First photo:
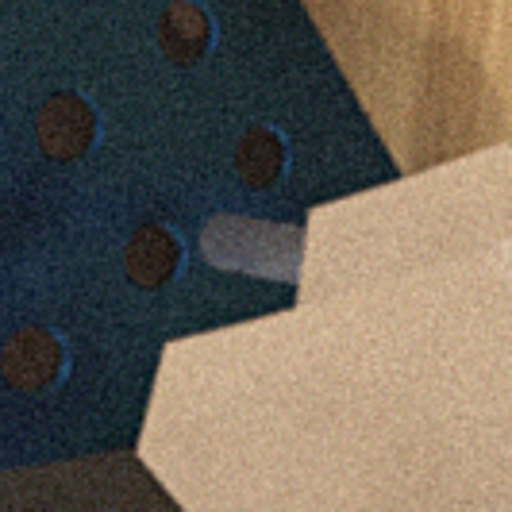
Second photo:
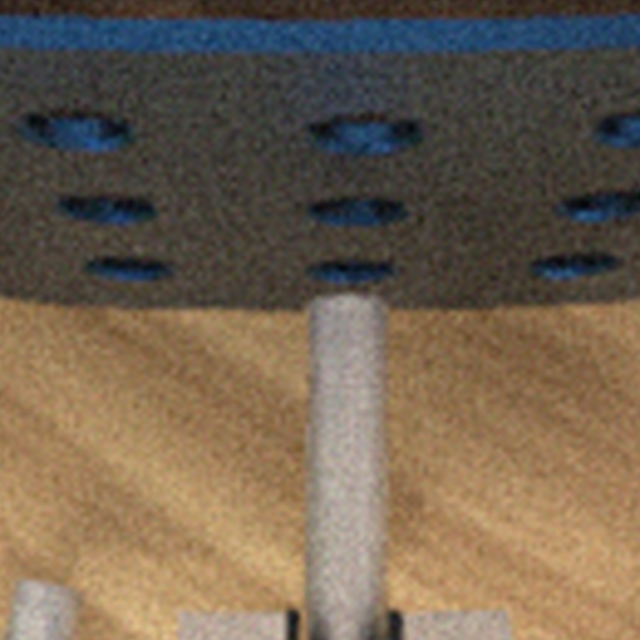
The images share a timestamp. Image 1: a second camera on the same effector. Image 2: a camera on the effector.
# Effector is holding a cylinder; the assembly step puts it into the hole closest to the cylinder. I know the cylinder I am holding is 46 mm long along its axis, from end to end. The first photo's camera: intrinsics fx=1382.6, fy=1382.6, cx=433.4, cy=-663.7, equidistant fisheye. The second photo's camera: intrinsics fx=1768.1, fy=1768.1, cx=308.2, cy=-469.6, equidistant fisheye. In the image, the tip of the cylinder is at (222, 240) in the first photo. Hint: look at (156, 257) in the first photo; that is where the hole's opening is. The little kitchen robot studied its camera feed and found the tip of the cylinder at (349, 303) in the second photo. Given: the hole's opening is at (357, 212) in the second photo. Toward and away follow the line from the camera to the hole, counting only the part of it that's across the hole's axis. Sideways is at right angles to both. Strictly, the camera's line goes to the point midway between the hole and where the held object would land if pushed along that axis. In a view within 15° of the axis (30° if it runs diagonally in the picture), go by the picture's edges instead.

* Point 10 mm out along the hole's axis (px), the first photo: (206, 271)
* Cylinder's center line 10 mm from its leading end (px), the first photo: (279, 251)
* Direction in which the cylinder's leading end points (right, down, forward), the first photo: [-0.75, 0.33, 0.58]
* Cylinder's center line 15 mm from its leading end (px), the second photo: (347, 477)
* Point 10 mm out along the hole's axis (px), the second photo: (359, 329)
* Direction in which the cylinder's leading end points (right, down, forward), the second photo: [0.02, -0.82, 0.58]
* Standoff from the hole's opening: 6.6 mm
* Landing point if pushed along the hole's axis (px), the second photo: (348, 229)
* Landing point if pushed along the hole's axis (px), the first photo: (189, 232)

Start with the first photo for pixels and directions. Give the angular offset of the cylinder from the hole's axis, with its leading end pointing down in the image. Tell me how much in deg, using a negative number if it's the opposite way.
+2

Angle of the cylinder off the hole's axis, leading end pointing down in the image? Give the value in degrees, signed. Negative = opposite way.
+2

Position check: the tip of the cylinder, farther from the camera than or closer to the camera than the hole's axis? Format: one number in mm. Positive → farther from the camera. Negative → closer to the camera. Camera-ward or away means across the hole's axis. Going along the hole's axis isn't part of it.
+3.9

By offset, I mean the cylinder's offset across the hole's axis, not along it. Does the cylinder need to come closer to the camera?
Yes.
